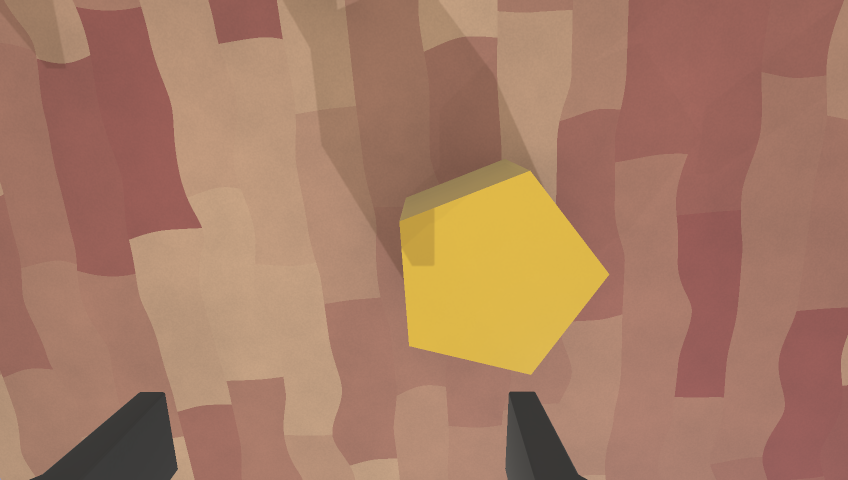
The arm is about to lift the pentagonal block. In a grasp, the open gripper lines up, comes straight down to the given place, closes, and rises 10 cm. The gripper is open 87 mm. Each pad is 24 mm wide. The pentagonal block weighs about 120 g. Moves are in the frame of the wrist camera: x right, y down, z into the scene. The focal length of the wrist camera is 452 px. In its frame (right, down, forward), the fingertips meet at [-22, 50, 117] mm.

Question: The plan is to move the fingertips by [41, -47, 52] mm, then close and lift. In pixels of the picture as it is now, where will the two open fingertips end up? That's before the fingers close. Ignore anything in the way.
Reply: [357, 247] and [591, 246]

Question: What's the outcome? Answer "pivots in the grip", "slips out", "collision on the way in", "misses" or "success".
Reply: success
